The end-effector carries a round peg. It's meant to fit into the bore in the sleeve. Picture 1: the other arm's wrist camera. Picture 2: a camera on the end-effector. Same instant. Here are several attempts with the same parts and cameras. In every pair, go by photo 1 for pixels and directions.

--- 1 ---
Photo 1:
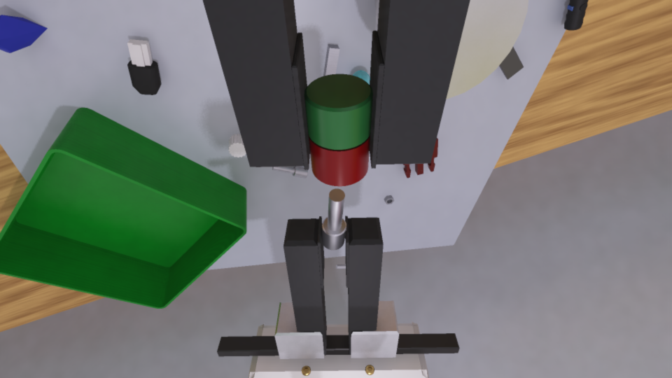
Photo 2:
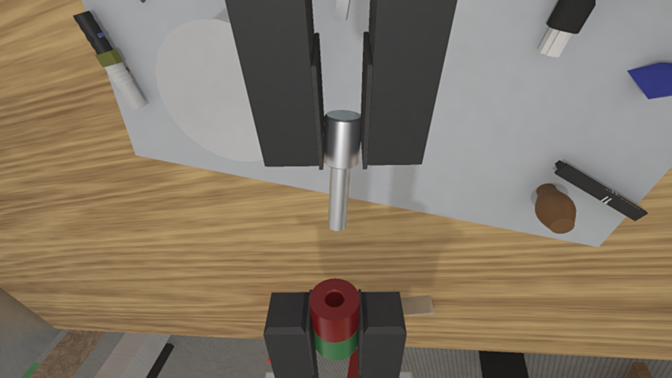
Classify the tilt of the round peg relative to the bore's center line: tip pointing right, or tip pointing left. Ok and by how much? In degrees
Right, 4 degrees
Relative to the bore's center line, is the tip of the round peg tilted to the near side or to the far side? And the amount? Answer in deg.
Near side, 7 degrees
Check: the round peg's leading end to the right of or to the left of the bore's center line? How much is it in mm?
Left, 1.2 mm
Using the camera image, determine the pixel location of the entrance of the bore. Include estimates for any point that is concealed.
[340, 165]
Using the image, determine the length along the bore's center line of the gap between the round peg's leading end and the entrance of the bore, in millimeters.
22.7 mm

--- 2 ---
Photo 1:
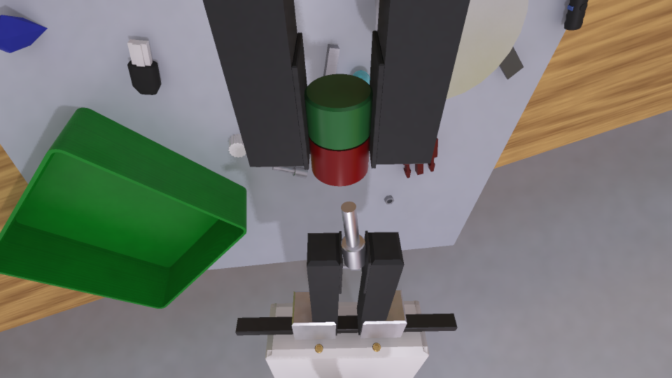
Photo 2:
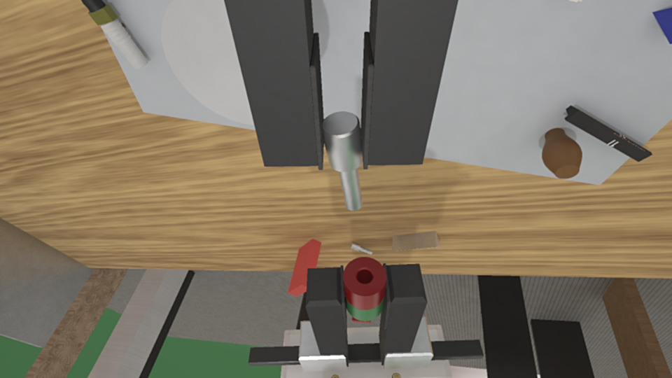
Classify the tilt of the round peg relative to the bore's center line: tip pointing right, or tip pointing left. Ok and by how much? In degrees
Left, 5 degrees
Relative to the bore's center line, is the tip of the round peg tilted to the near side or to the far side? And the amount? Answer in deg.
Far side, 3 degrees
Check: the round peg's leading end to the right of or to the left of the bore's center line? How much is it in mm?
Right, 2.7 mm
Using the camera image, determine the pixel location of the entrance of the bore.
[340, 165]
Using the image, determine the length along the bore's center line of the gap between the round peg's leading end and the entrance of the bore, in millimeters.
30.1 mm
